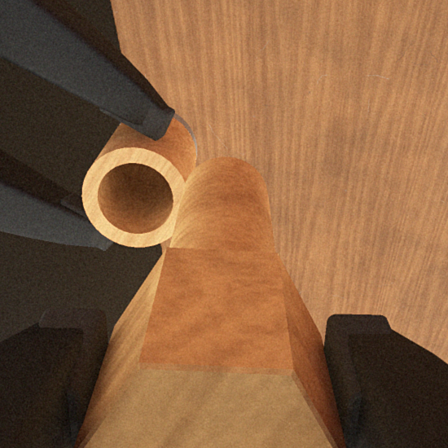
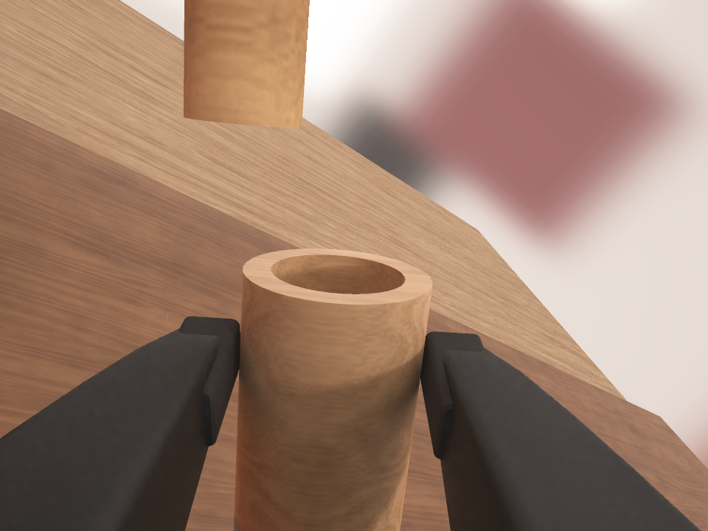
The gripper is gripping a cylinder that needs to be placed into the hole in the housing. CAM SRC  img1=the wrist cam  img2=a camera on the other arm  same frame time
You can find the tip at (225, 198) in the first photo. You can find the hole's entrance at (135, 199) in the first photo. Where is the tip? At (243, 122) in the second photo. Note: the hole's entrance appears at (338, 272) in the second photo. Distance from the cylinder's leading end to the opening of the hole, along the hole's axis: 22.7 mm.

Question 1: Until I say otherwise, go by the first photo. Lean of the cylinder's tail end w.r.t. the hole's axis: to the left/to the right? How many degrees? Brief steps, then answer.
Tip at (225, 198)
50 mm back along its center line: (220, 292)
If it were straight, that would be at (223, 292)
The difference has a component of 3.1 px to the left
At about 5.33 px/mm, that's 3.1 / 5.33 = 0.6 mm
Its tail end leans asin(0.6 / 50) = 1° that way, so its tip points to the right
So: 1 deg left

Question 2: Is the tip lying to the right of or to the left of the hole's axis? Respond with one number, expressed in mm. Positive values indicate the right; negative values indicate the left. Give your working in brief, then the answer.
Tip at (225, 198), hole at (135, 199)
Gap along the axis ≈ 22.7 mm
Pushed straight in, it lands at (225, 170)
Its miss has a component of 82.2 px to the right
Scale that way ≈ 3.38 px/mm
Offset = 82.2 / 3.38 = 24.3 mm
So: 24.3

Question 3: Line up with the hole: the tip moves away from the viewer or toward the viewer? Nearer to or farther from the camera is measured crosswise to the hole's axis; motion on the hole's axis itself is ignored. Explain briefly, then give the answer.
The first photo: tip at (225, 198), hole at (135, 199)
The second photo: tip at (243, 122), hole at (338, 272)
Let g be the gap along the axis, d the offset away from the first photo's camera, and s the offset to the right in the first photo
s ≈ 24.3 mm
In the first photo it looks -9.0 mm out along the axis: 0.38 g + 0.91 d - 0.16 s = -9.0
In the second photo it looks 27.4 mm out along the axis: 0.96 g + 0.07 d + 0.27 s = 27.4
Solving: g = 22.8 mm, d = -15.1 mm
So: away

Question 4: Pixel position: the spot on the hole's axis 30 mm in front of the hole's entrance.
(119, 241)

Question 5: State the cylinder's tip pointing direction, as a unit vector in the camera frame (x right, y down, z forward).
[-0.01, -0.44, 0.90]

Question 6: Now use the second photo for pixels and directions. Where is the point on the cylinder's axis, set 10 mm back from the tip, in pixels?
(245, 67)

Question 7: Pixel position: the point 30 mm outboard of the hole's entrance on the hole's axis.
(353, 87)

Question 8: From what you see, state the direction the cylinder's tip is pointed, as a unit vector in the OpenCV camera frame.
[-0.09, 0.96, 0.27]

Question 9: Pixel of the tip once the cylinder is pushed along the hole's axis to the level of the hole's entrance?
(240, 236)
